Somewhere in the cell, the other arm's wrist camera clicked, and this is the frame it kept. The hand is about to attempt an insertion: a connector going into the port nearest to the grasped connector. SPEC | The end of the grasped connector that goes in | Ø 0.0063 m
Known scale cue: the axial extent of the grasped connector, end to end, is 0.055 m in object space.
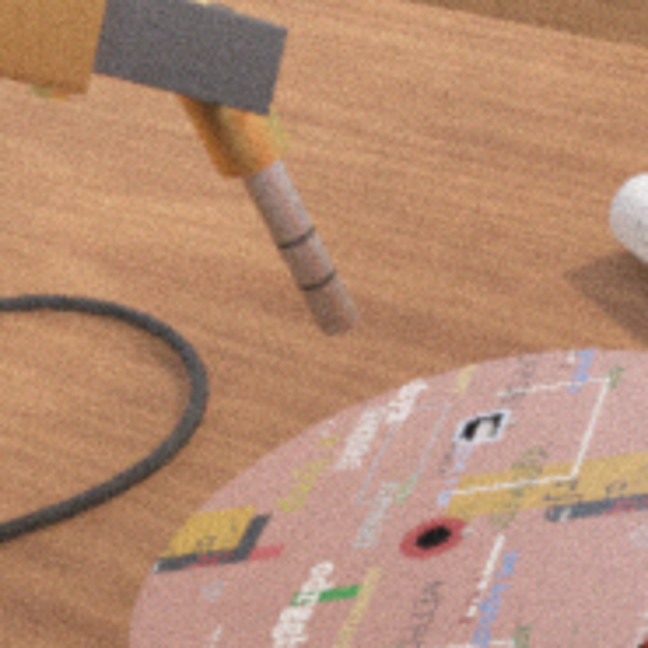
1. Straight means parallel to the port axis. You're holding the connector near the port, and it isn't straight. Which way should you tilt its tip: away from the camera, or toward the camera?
toward
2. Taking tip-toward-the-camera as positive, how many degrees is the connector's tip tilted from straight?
-3 degrees
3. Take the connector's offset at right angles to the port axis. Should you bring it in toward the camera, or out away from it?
In toward the camera
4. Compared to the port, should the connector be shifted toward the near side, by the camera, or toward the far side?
Toward the near side, 1.7 mm.
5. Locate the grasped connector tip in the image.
(342, 328)
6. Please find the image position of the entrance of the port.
(433, 537)
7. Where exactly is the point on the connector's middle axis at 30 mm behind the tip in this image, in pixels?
(253, 156)
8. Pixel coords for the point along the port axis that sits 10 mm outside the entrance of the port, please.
(412, 487)
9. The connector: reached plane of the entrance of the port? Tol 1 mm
no
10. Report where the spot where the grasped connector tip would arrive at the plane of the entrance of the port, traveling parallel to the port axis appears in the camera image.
(428, 534)
